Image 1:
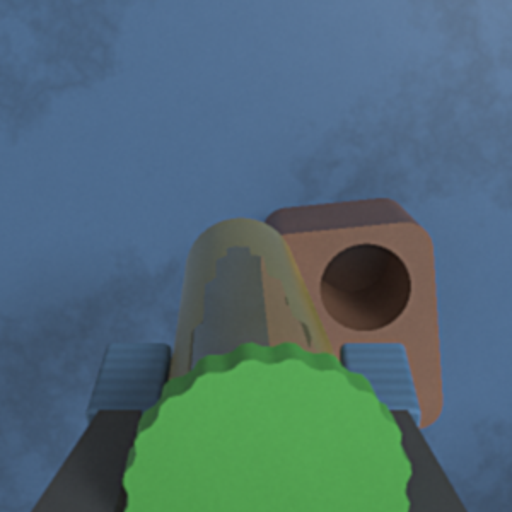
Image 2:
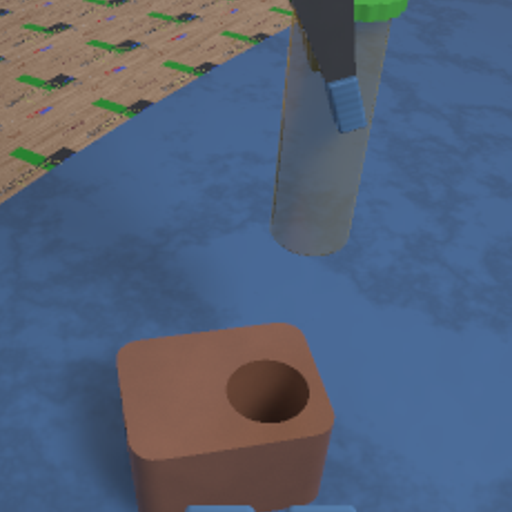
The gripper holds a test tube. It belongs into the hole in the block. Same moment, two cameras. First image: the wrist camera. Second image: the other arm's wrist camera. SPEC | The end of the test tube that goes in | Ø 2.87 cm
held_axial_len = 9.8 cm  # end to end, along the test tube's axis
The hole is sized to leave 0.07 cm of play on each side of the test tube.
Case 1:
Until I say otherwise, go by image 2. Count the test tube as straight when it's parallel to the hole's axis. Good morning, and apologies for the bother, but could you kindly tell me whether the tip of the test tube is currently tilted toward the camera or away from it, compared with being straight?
Away
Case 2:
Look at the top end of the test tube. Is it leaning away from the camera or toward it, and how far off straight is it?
Toward the camera, 5 degrees
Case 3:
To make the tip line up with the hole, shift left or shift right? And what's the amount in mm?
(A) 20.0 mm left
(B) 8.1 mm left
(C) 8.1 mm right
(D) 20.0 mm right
B
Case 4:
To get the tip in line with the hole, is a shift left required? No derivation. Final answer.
yes
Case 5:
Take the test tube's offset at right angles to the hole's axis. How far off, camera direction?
42.3 mm too far from the camera.
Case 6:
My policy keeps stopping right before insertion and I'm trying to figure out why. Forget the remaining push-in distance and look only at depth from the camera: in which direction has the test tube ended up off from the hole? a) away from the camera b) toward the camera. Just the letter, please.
a
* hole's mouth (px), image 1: [365, 288]
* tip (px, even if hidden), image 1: [239, 270]
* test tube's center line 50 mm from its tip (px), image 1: [249, 343]
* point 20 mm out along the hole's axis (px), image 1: [374, 308]
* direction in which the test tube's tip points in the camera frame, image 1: [-0.09, -0.19, 0.98]
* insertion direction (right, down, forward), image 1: [0.00, -0.18, 0.98]
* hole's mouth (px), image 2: [267, 390]
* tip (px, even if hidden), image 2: [309, 231]
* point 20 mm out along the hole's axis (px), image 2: [271, 352]
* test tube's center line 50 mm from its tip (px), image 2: [326, 116]
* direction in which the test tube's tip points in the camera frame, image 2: [-0.09, 0.62, 0.78]
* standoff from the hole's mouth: 41.1 mm
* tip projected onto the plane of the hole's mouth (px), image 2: [298, 313]
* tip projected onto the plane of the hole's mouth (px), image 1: [245, 234]
